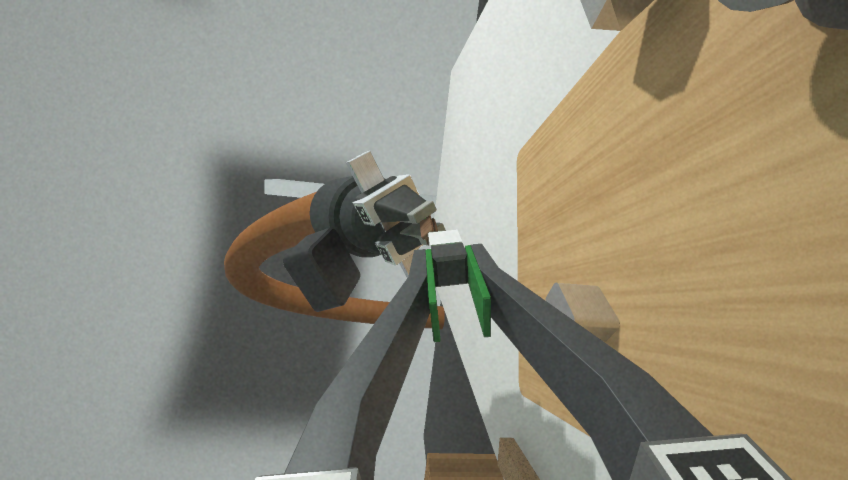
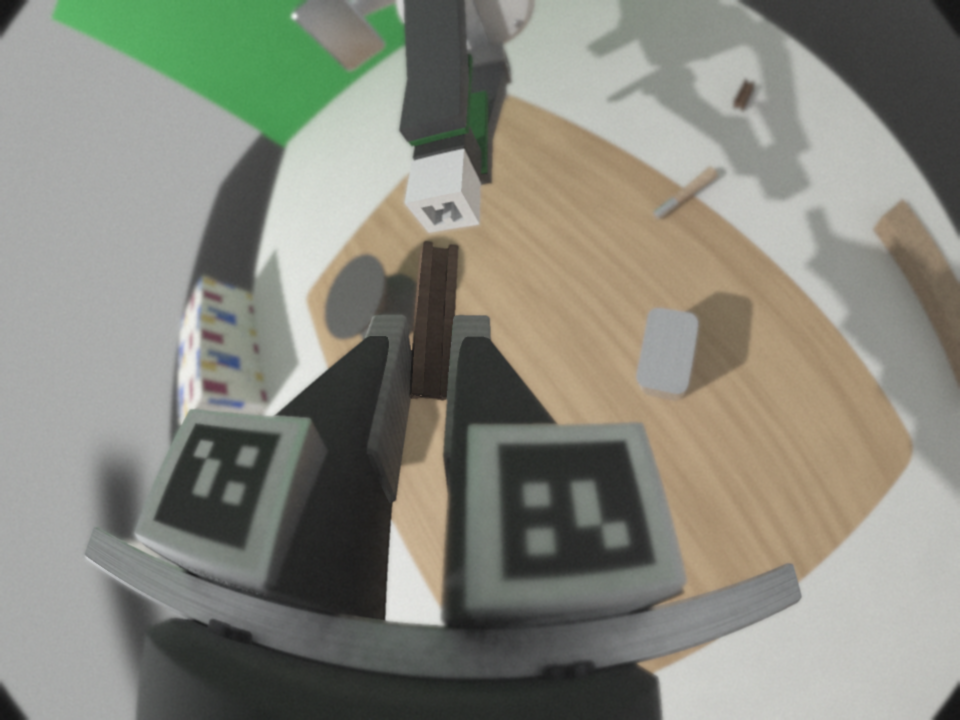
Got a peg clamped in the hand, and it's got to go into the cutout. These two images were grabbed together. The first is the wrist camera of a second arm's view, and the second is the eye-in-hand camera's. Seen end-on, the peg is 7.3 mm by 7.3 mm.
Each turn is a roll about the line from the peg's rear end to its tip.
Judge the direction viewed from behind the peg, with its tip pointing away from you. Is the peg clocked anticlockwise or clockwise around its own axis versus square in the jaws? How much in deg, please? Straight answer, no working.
Clockwise, 13.9 degrees
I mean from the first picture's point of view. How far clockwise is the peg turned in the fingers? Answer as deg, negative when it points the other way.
-13.9
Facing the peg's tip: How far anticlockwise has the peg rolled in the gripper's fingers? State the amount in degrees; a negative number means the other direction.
13.9
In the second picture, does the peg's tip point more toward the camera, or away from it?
Away
